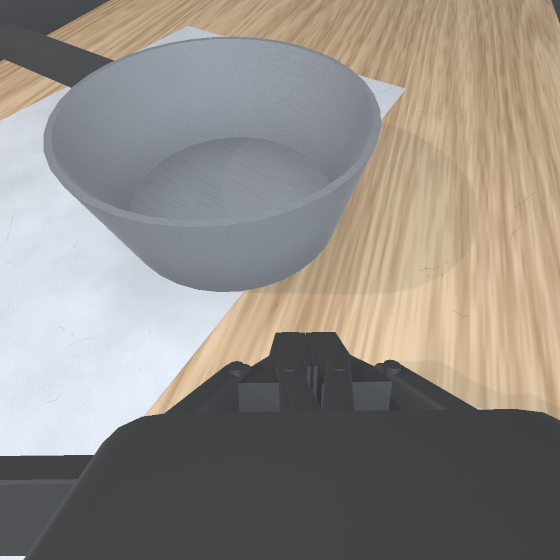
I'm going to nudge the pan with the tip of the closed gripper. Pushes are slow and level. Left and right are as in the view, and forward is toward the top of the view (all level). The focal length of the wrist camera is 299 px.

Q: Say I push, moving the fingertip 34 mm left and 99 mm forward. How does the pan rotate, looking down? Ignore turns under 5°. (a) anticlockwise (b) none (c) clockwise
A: b

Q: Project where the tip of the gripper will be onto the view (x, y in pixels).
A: (235, 175)

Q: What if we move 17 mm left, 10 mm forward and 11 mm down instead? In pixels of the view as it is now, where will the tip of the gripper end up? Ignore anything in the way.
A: (260, 337)

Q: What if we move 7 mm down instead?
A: (303, 357)

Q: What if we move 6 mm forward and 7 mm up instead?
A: (305, 330)

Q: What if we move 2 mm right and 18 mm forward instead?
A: (308, 309)
